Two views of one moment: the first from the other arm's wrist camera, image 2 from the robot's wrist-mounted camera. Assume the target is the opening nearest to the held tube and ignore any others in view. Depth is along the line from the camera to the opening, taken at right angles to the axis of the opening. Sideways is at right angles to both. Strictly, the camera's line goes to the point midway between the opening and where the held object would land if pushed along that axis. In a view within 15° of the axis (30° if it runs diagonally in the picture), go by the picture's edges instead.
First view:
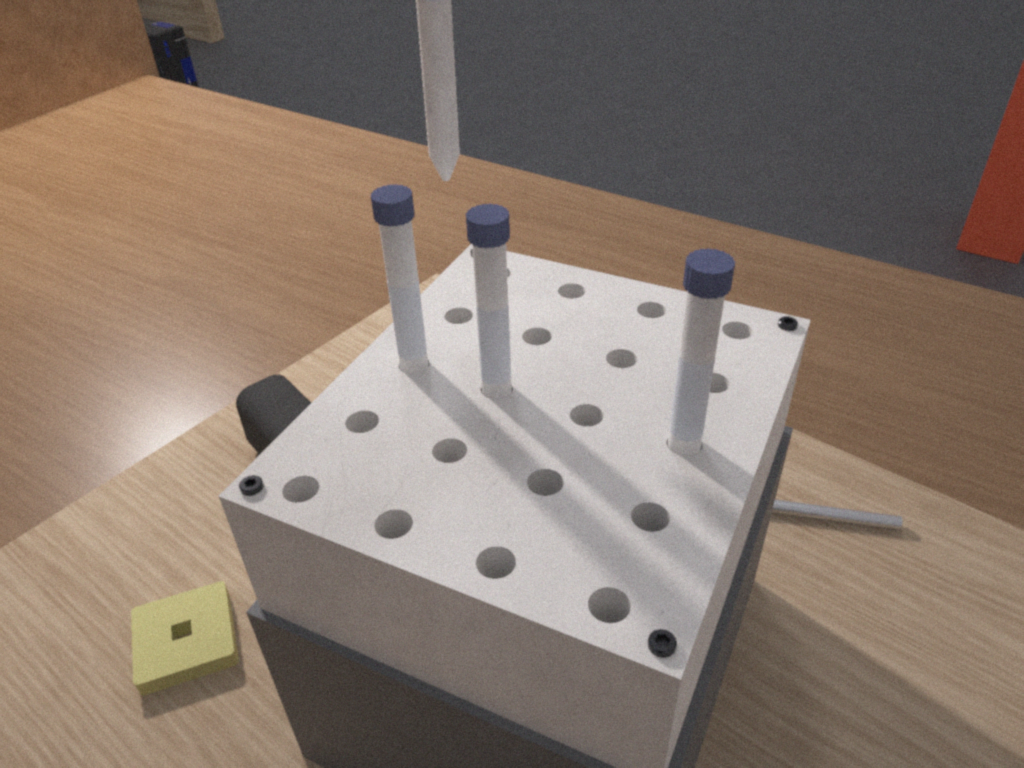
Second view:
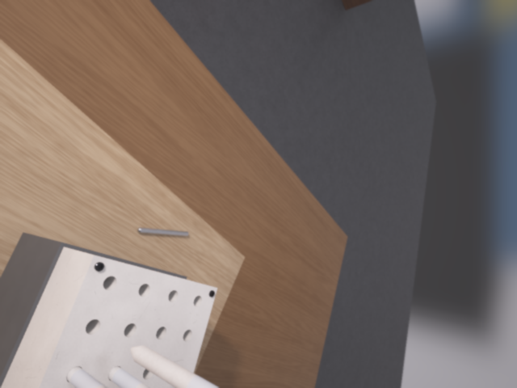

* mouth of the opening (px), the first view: (458, 315)
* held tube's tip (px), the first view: (446, 179)
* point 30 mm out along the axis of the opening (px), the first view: (451, 226)
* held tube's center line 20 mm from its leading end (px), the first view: (440, 107)
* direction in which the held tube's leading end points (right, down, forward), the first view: [0.01, 0.75, 0.67]
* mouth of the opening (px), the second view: (93, 326)
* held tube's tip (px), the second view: (132, 349)
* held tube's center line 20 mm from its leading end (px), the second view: (156, 363)
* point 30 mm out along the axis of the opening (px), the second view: (119, 341)
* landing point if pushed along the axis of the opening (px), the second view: (92, 326)
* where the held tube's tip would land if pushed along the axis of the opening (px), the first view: (457, 314)
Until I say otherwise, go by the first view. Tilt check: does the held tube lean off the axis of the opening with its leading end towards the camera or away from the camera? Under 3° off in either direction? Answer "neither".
neither
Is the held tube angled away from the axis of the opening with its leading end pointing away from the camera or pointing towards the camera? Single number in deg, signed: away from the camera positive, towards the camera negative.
2
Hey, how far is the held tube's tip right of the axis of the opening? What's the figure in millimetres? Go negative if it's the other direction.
-0.3
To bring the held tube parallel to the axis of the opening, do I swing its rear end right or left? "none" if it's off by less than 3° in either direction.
none
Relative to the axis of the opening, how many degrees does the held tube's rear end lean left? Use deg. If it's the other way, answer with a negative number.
-1
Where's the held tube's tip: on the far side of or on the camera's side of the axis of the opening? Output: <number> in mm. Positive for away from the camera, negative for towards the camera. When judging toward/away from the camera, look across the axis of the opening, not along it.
0.7
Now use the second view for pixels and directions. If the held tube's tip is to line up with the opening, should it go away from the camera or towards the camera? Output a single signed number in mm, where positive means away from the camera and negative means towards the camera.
0.7
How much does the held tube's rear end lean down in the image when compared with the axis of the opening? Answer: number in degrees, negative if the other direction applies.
1
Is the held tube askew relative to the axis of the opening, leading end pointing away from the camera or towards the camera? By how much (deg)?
2° towards
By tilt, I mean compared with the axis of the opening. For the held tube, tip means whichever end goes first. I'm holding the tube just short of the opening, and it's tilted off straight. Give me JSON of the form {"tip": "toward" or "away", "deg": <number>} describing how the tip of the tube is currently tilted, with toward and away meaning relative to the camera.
{"tip": "toward", "deg": 2}
